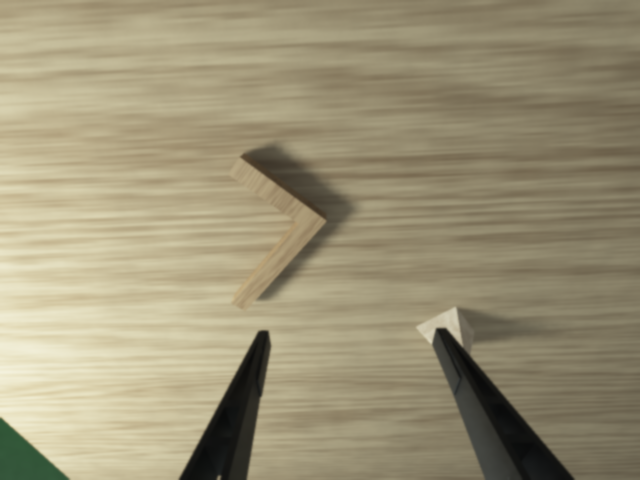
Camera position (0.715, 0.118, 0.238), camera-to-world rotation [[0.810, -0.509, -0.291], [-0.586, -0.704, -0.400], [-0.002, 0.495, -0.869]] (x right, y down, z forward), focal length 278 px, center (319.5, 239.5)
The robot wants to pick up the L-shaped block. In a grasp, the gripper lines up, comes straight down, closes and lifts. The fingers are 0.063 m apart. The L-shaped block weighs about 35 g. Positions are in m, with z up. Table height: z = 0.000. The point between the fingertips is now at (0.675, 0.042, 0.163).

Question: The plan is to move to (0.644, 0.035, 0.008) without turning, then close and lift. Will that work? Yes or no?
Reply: Yes

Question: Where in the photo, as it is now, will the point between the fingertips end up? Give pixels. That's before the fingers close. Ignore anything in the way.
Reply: (310, 219)

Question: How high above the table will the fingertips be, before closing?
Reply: 0.008 m
